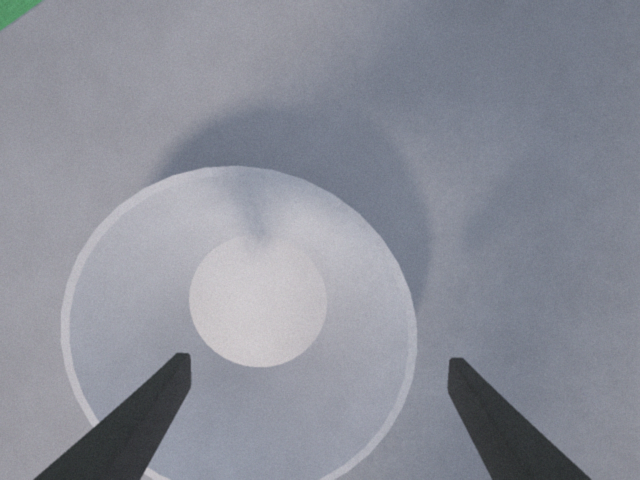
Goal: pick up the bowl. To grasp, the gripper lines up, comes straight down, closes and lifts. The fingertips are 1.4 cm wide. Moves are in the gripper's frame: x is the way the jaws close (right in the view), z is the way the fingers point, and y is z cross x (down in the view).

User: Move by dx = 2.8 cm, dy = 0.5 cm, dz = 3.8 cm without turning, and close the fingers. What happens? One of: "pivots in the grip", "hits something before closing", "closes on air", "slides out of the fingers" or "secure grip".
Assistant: pivots in the grip
